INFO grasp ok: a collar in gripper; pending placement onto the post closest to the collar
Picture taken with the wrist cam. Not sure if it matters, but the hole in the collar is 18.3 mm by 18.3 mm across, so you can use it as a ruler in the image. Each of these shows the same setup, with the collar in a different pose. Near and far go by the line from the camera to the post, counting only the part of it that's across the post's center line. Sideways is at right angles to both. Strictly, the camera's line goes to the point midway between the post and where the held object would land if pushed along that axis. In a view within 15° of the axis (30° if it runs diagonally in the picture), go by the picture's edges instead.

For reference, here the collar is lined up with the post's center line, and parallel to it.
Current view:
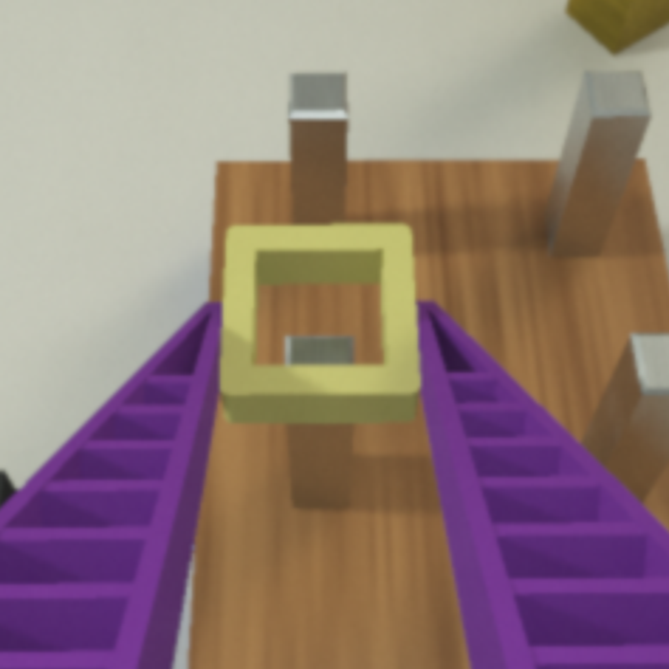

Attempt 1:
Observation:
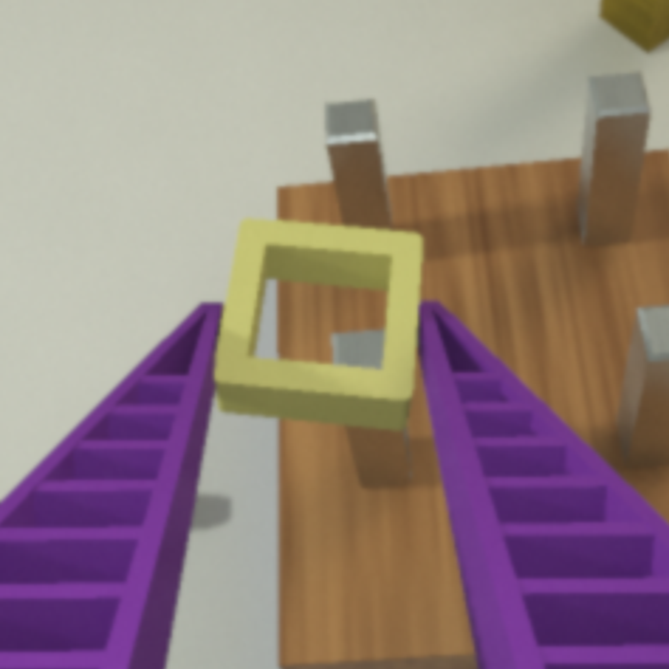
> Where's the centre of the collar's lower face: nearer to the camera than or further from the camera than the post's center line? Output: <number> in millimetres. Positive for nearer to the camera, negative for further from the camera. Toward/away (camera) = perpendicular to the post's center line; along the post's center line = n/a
12.8
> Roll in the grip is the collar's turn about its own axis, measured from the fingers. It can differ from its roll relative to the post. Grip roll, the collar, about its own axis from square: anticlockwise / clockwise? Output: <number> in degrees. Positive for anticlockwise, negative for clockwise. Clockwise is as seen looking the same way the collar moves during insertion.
-6
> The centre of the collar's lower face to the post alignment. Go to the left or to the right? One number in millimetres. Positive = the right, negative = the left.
5.6
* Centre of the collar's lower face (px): (321, 338)
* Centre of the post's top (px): (362, 355)
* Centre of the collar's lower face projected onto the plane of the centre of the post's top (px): (346, 429)
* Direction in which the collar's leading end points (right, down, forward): [-0.01, 0.58, 0.81]

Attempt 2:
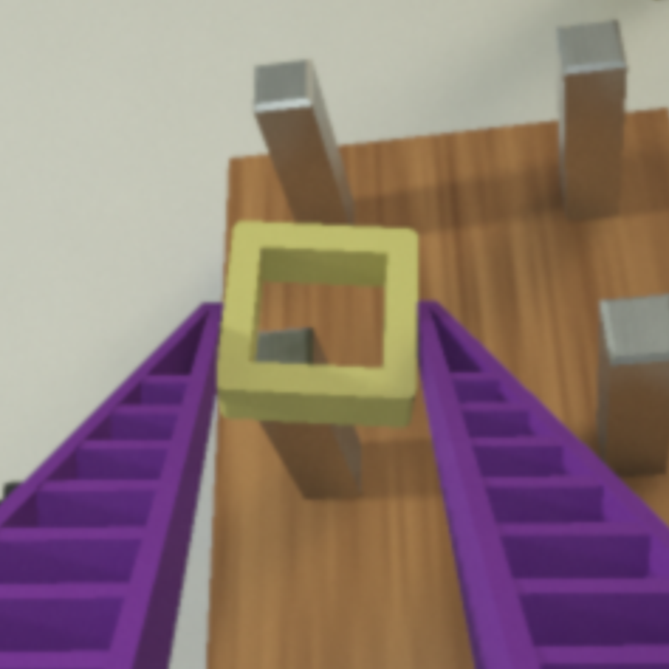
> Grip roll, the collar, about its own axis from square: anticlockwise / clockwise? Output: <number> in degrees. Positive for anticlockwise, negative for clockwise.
-4
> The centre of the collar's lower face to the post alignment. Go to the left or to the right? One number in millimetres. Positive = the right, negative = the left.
-7.0
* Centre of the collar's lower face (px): (320, 338)
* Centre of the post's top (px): (277, 359)
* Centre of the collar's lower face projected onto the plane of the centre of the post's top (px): (327, 353)
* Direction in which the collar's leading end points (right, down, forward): [0.00, 0.57, 0.82]

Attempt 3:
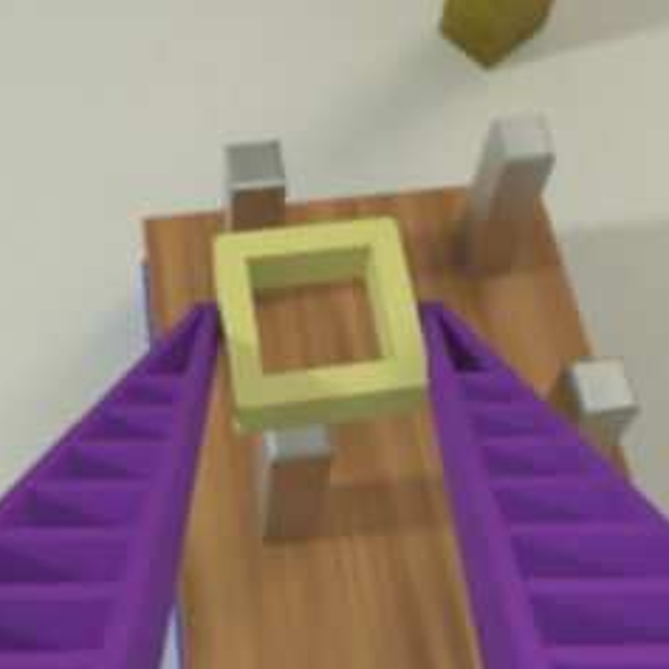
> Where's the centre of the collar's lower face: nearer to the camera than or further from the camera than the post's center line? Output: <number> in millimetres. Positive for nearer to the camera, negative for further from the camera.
-1.6
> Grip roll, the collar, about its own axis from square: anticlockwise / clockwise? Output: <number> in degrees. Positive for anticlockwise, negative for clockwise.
9
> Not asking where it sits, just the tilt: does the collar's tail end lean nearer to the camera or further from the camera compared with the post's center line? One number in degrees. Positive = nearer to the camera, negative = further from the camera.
0
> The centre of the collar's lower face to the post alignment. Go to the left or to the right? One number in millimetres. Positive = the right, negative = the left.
-0.8
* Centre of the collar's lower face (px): (315, 338)
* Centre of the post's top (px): (298, 425)
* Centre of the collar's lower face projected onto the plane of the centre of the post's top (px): (304, 416)
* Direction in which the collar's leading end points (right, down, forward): [-0.07, 0.55, 0.83]
